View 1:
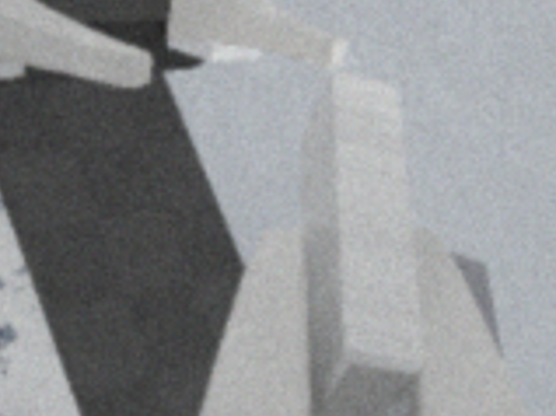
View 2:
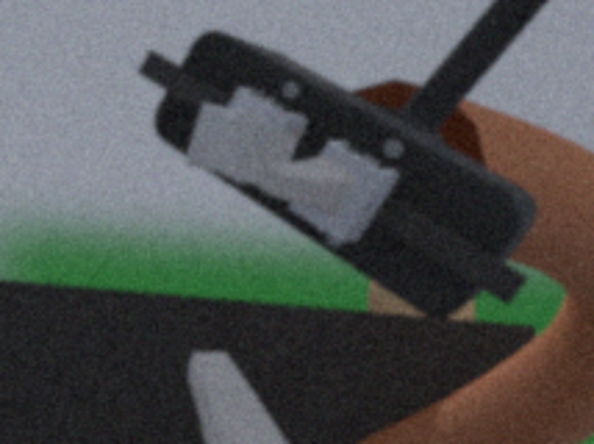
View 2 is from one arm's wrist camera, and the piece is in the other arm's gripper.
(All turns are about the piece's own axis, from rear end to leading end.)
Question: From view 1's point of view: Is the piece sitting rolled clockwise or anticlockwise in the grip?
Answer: Clockwise
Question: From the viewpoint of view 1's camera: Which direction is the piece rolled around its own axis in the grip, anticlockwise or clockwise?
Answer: Clockwise
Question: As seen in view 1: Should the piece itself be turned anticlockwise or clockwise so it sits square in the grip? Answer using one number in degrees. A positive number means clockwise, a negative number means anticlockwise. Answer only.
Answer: -16
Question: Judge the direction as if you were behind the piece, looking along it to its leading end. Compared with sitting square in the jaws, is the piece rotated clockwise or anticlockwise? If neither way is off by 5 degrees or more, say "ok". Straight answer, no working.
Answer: Clockwise
